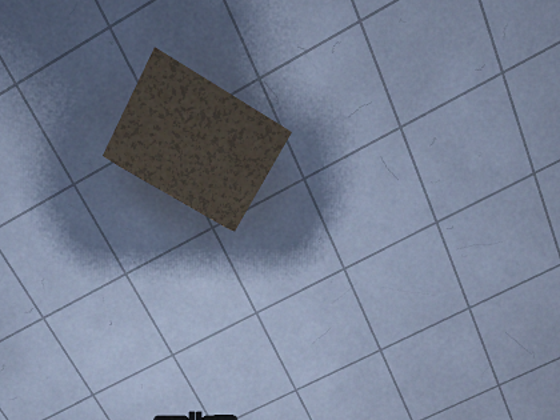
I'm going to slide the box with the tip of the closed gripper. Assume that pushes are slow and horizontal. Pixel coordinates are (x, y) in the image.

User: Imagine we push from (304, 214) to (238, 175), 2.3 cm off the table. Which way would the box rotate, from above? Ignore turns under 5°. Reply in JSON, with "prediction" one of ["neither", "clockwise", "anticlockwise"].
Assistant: {"prediction": "neither"}
